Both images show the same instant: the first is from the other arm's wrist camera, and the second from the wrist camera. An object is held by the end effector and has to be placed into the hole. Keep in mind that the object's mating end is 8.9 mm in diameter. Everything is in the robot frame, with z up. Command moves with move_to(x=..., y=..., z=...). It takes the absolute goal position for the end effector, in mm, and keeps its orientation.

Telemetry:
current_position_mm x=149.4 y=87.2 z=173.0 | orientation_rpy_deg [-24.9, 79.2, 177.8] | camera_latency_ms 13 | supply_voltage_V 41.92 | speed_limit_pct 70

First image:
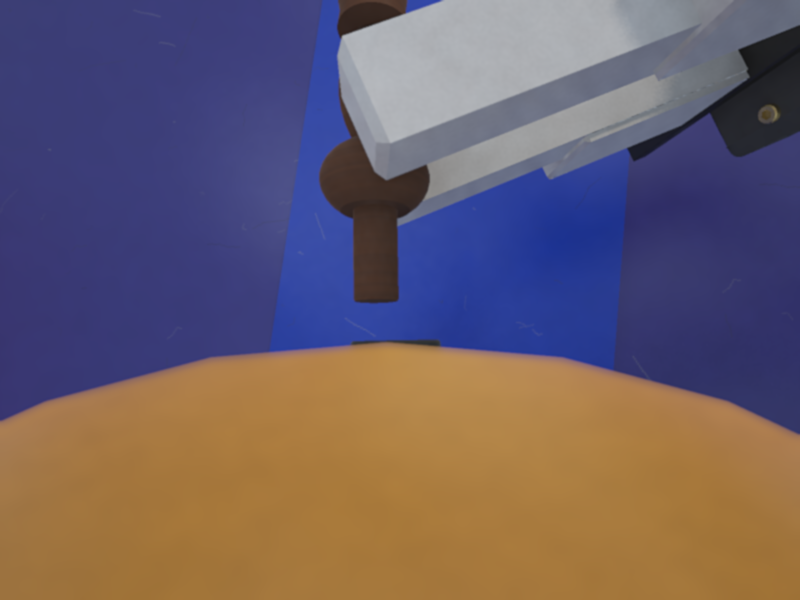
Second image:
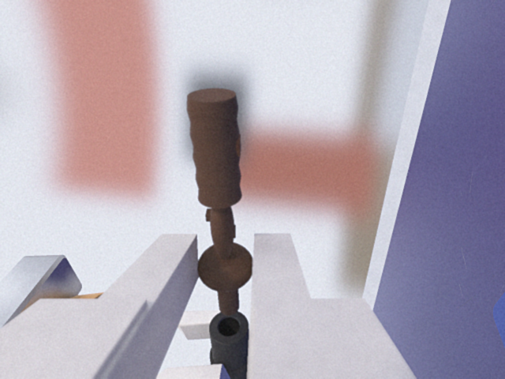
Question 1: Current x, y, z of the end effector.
x=149.4 y=87.2 z=173.0

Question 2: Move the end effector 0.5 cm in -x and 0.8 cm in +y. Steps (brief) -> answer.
Now at x=149.4 y=87.2 z=173.0
Move by x=-5.0 y=8.0 z=0.0
x: 149.4 - 5.0 = 144.4
y: 87.2 + 8.0 = 95.2
z: 173.0 + 0.0 = 173.0
=> move_to(x=144.4, y=95.2, z=173.0)
